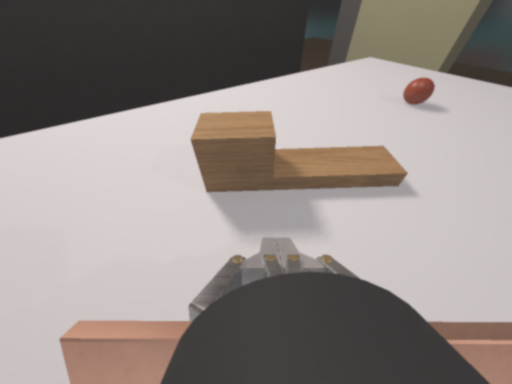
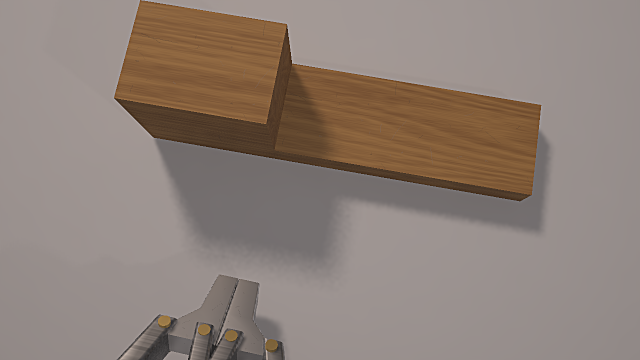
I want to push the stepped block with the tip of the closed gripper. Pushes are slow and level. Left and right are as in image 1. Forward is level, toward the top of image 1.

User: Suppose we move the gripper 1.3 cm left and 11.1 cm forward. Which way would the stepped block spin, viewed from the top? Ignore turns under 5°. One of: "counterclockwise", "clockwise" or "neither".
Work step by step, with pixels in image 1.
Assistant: The push goes from (276, 246) to (255, 144).
In image 1, it goes mostly up.
The center of mass is at (272, 158). Projected to the push's height, it's at (272, 164).
The push's line passes left of the center of mass.
Pushing up, left of the center of mass, turns it clockwise.
Answer: clockwise

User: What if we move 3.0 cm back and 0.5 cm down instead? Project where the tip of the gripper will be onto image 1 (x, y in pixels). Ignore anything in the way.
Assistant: (279, 306)

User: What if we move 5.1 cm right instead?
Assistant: (361, 245)

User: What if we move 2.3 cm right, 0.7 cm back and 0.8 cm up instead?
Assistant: (319, 250)
